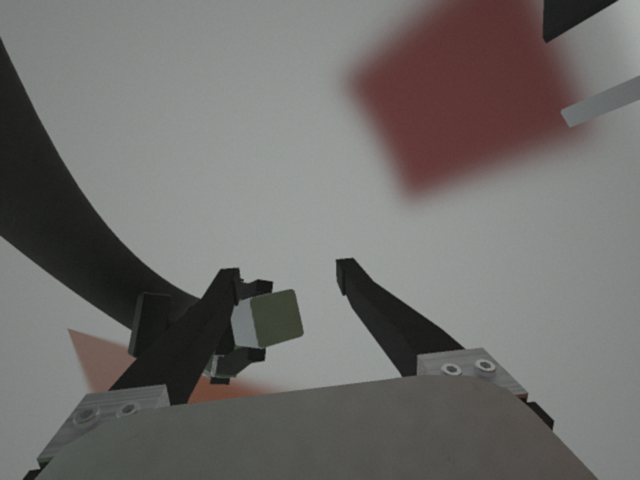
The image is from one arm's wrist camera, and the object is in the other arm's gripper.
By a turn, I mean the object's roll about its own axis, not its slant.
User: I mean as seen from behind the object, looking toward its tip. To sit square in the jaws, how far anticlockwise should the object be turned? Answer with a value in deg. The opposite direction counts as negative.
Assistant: 20
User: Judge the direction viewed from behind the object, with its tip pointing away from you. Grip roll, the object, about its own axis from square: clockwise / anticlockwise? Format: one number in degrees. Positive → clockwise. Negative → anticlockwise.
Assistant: 20
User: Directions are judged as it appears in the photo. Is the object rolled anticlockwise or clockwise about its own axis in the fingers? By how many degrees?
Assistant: 20° anticlockwise
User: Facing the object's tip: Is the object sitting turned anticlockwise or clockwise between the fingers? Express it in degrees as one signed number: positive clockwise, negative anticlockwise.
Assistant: -20
